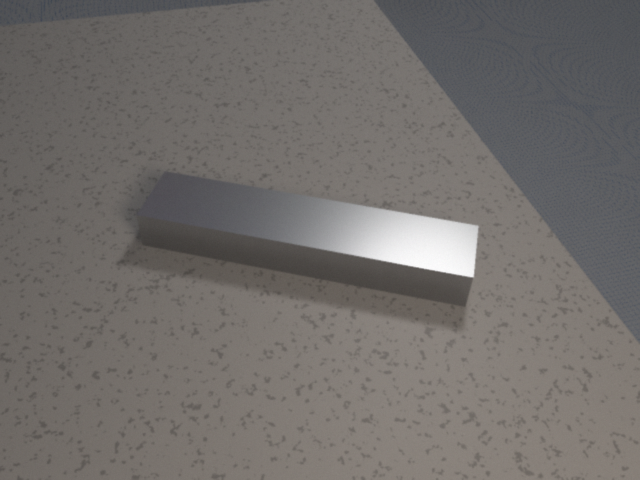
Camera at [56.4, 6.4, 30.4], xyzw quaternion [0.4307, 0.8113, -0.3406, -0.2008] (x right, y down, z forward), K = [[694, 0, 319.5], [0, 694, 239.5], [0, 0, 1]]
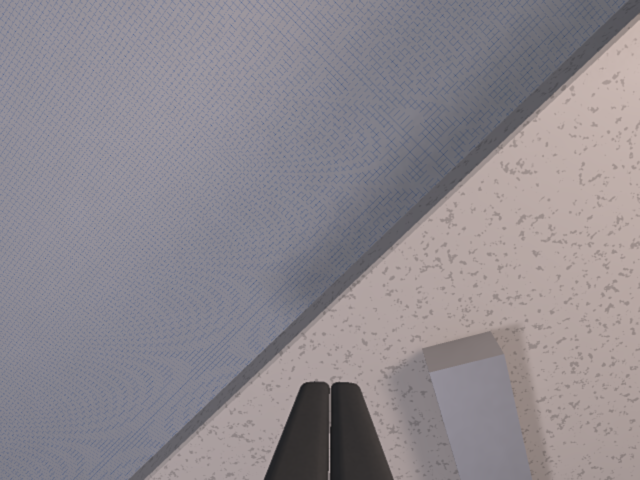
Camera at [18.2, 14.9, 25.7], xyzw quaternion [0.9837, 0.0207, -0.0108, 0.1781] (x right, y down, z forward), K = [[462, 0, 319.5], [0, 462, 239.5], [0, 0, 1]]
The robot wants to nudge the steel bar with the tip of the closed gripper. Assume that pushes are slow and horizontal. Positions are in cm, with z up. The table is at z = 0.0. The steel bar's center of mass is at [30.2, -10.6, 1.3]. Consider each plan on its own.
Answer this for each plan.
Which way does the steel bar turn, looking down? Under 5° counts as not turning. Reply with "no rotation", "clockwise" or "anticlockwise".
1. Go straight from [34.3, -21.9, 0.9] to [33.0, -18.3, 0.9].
no rotation
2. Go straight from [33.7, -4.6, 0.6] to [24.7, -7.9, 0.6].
anticlockwise
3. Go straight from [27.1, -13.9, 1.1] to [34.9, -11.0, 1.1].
anticlockwise
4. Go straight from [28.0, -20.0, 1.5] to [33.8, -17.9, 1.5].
anticlockwise
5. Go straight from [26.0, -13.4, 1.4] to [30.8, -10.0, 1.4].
no rotation
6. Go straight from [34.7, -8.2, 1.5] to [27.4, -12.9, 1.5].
clockwise
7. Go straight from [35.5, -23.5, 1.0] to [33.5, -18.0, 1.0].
no rotation
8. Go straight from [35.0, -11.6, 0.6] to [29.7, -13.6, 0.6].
clockwise
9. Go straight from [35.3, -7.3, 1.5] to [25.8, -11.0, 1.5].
anticlockwise
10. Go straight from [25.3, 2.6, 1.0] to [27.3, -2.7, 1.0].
no rotation
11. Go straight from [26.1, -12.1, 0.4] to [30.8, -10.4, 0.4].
no rotation
